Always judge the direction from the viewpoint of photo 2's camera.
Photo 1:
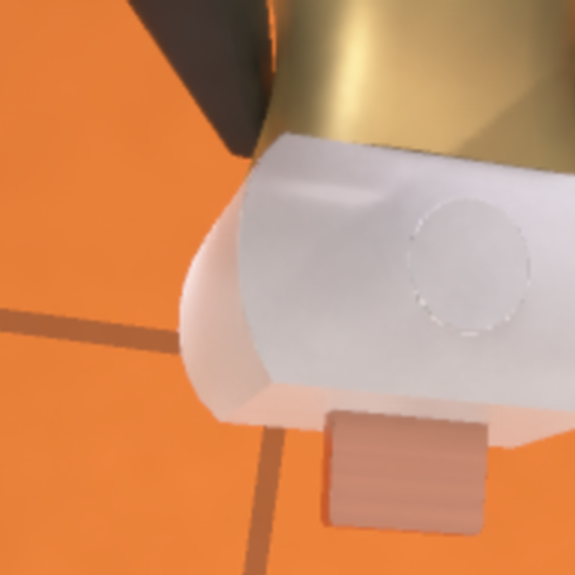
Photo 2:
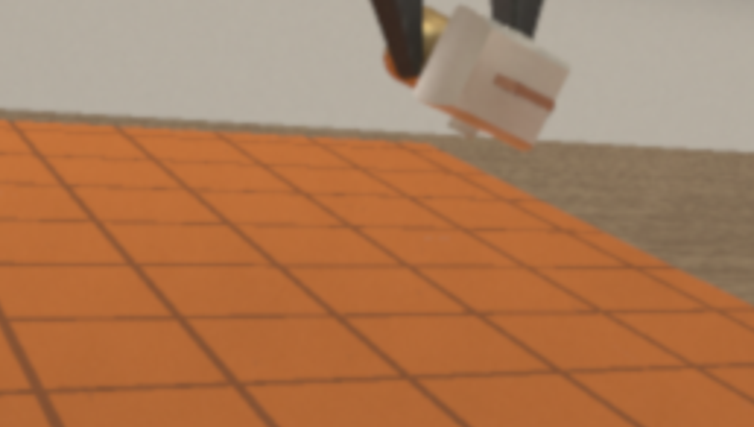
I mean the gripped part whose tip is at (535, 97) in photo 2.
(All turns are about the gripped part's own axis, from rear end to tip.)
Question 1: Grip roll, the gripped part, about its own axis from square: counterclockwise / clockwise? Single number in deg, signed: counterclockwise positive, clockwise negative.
-19
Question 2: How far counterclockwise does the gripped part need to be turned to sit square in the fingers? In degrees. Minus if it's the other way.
19
